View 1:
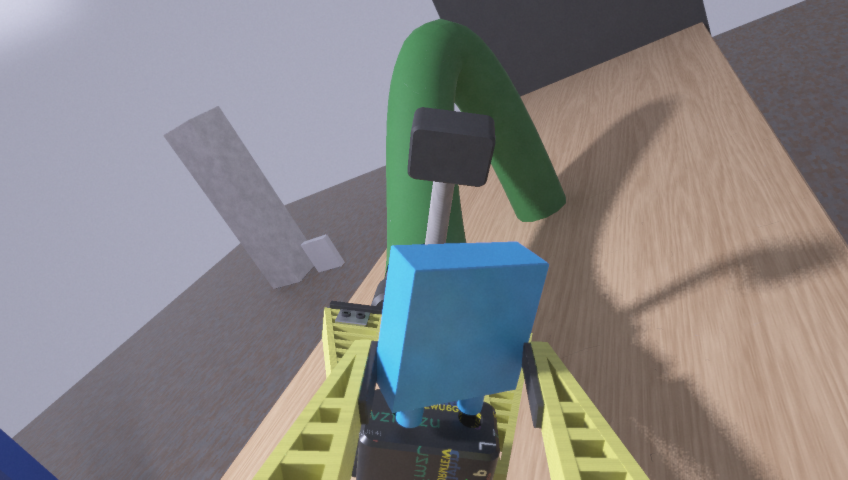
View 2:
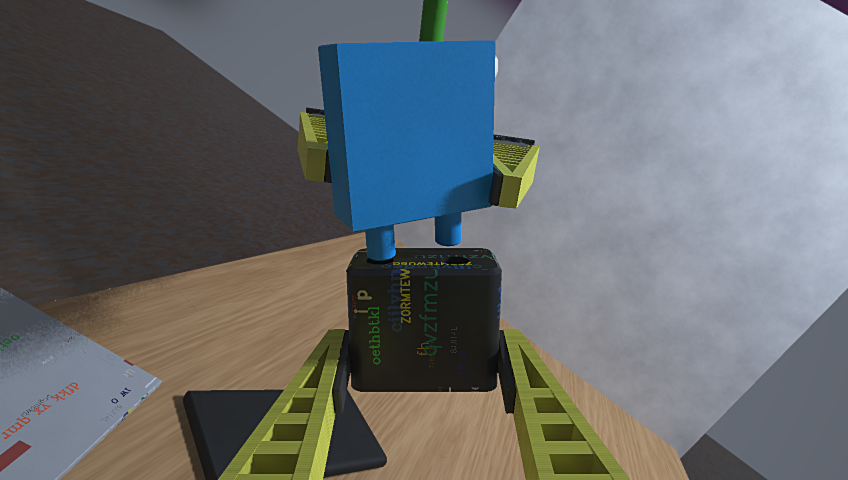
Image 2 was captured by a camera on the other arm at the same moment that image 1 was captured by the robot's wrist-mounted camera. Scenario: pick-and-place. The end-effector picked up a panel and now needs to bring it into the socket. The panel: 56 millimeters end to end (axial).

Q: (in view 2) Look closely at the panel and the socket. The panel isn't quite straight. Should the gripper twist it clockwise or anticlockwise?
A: clockwise

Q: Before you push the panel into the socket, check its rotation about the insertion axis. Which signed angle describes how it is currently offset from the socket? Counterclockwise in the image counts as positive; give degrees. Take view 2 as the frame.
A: +26°

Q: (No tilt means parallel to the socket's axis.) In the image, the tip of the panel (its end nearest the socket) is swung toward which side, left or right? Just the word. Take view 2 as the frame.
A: right

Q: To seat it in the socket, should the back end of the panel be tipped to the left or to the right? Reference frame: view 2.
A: right

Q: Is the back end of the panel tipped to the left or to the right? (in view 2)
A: left

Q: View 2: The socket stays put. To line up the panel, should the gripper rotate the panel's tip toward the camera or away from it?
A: Rotate the tip 6° toward the camera.

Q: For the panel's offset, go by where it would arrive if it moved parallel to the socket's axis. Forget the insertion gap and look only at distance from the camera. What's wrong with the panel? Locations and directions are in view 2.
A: Too far from the camera.

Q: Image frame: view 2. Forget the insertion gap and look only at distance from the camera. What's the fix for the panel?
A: Move it toward the camera.

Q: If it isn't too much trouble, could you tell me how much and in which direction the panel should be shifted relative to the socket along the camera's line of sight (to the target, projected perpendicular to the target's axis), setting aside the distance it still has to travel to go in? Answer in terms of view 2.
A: 2.4 mm toward the camera

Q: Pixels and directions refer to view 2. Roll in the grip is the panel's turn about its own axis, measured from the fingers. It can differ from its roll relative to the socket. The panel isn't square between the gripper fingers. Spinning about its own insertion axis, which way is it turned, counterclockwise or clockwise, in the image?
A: counterclockwise

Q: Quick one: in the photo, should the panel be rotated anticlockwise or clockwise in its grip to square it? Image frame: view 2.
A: It should be rotated clockwise in its grip.
